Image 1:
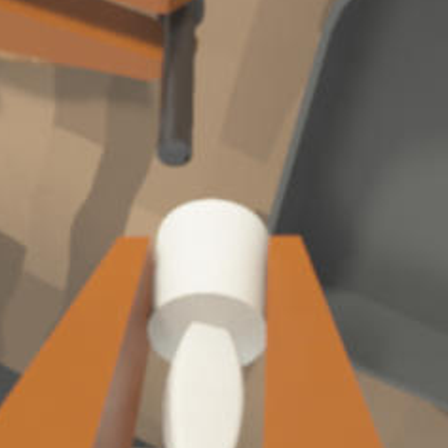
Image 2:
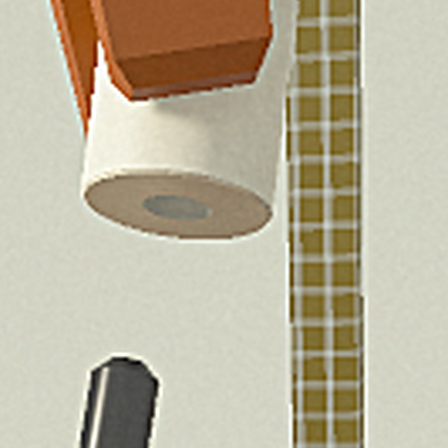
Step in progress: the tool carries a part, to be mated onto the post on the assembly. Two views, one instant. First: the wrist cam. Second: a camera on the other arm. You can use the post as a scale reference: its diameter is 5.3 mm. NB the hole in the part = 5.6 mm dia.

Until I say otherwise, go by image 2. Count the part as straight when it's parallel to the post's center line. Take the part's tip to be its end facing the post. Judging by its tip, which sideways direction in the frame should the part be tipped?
Left
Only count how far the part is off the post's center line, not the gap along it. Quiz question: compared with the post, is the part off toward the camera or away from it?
Away from it
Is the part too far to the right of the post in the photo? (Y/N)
Y
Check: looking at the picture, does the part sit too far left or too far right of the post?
Too far right
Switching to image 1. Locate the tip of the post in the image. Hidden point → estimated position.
[174, 159]
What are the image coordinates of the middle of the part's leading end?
[213, 240]
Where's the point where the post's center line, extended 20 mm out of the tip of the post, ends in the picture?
[169, 258]
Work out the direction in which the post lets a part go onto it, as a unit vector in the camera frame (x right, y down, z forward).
[-0.02, -0.77, 0.64]
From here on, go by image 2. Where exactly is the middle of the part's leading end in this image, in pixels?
[176, 208]
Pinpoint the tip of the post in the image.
[128, 363]
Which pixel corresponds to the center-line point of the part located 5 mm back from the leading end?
[184, 147]
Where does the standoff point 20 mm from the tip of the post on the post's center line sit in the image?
[169, 113]
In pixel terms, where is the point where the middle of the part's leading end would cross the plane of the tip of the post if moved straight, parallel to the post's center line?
[146, 388]
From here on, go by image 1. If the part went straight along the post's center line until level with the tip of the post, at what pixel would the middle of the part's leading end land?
[214, 168]
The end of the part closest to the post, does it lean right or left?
It leans right.
